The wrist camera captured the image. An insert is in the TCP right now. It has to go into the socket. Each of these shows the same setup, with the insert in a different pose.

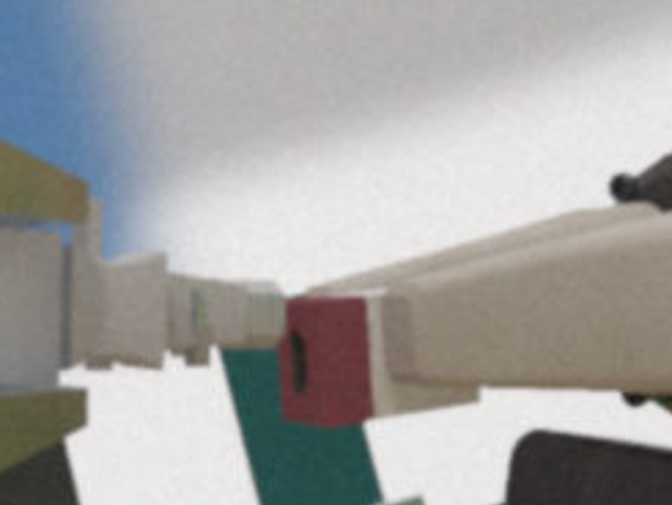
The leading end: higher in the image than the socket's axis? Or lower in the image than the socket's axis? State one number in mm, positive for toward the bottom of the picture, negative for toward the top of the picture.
-6
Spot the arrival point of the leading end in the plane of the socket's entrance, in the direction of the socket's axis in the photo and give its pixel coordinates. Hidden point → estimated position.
(334, 308)
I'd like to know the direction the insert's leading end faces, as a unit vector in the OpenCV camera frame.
[0.91, 0.03, 0.41]

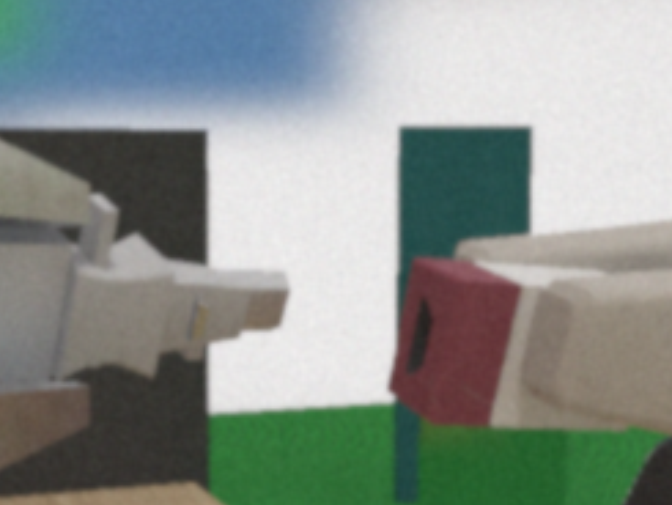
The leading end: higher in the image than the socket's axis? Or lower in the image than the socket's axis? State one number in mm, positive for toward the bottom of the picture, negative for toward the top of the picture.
-3
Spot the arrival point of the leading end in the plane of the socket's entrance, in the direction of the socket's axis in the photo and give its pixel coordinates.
(366, 309)
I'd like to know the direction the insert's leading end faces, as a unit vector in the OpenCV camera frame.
[0.92, 0.00, 0.40]

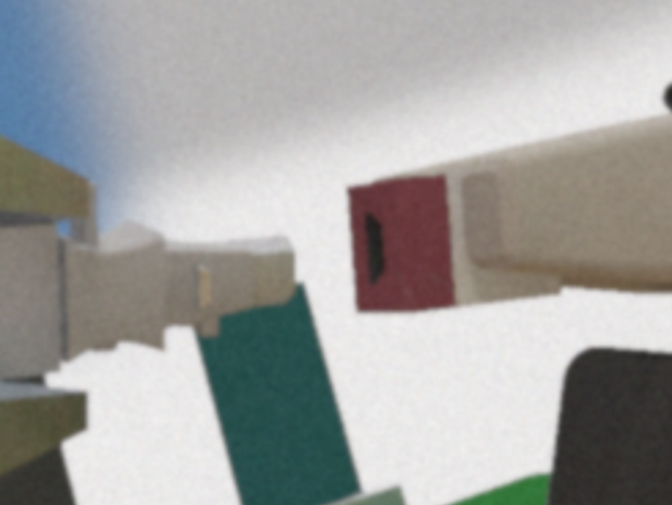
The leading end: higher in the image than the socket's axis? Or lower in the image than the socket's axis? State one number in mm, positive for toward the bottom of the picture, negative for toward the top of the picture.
2
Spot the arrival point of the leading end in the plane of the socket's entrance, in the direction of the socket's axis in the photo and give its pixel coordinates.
(376, 262)
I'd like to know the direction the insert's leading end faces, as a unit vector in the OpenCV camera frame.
[0.94, -0.10, 0.32]

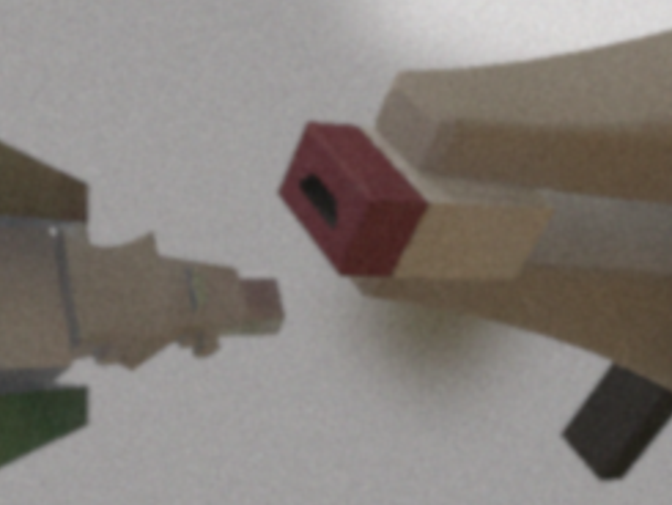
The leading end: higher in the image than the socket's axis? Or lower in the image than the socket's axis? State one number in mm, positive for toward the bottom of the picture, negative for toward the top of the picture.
11
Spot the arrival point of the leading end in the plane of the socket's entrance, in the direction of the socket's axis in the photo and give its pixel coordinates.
(278, 300)
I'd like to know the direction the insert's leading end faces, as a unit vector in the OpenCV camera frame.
[0.90, -0.01, 0.43]

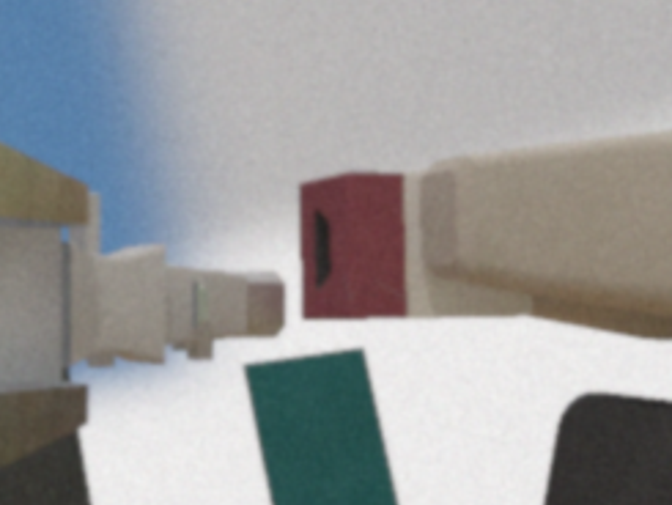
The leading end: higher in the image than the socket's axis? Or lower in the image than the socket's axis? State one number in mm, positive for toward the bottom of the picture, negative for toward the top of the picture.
6
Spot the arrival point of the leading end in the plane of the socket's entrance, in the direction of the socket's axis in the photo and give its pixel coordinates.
(286, 304)
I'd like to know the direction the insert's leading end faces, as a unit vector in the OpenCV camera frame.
[0.92, 0.00, 0.40]

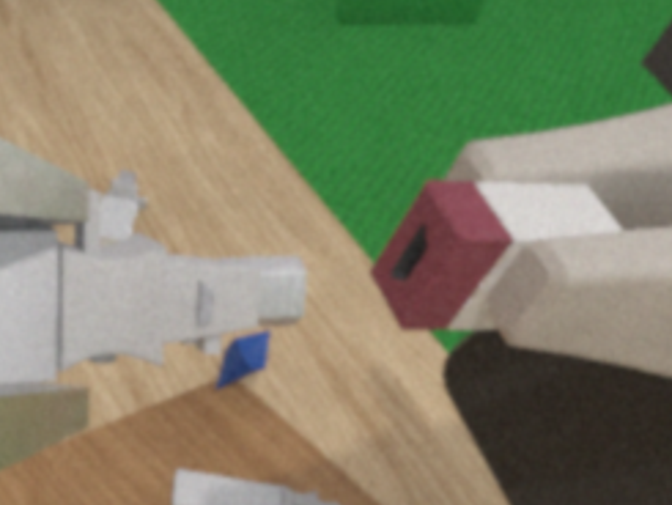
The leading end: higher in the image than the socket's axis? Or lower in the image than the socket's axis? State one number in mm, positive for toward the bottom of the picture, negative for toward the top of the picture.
4
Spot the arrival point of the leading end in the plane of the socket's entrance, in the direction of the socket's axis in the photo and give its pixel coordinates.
(427, 291)
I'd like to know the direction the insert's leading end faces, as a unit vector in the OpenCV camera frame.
[0.97, -0.04, 0.25]

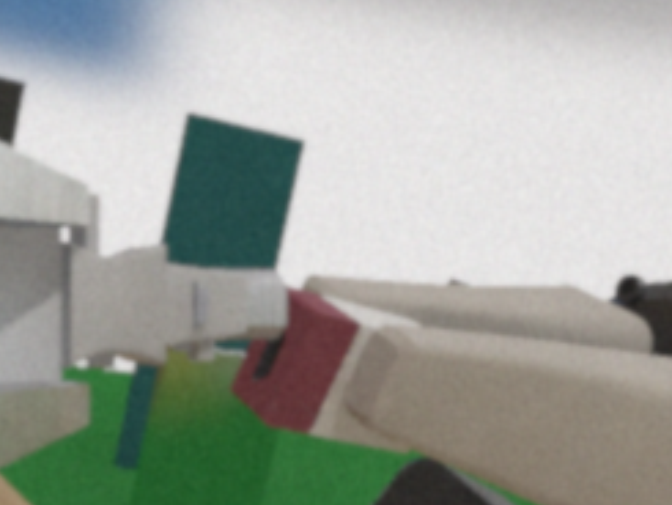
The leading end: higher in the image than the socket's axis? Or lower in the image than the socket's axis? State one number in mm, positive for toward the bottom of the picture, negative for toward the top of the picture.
-6
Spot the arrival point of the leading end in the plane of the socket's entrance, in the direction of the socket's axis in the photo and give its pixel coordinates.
(327, 316)
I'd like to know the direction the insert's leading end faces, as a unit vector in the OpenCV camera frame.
[0.92, 0.00, 0.40]

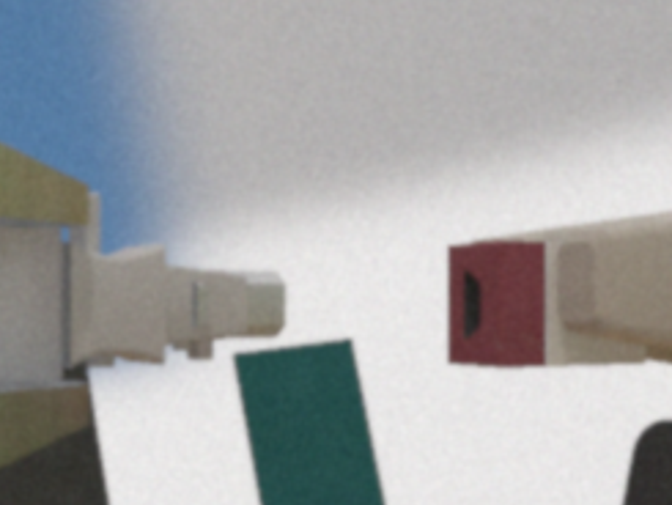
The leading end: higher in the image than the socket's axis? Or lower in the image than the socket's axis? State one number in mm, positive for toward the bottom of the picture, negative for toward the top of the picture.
0
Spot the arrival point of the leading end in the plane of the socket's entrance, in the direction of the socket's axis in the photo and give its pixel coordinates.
(471, 304)
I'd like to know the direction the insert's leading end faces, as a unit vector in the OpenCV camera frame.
[0.92, 0.00, 0.40]
